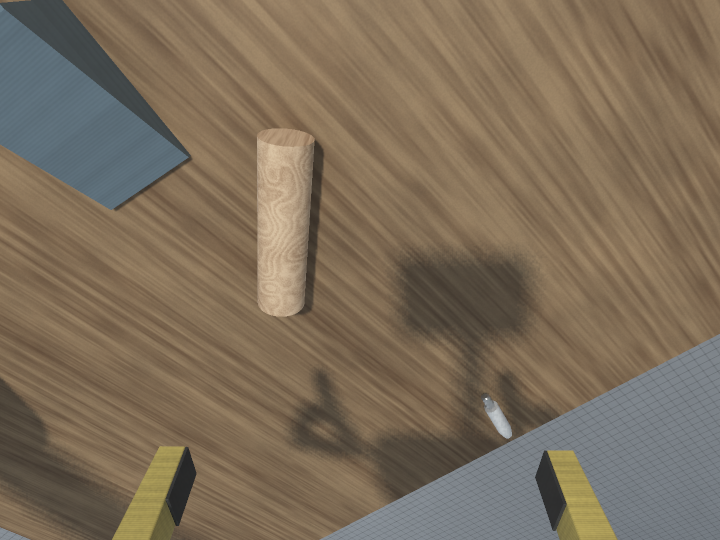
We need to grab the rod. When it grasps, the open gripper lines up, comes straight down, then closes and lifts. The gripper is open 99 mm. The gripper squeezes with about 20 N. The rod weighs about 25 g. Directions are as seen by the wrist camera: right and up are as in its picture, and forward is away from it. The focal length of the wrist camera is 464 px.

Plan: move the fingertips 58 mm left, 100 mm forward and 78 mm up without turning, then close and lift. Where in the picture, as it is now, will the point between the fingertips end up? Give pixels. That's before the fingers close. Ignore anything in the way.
(247, 223)

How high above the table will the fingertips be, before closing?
3 mm

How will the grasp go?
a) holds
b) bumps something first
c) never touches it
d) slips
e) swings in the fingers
a
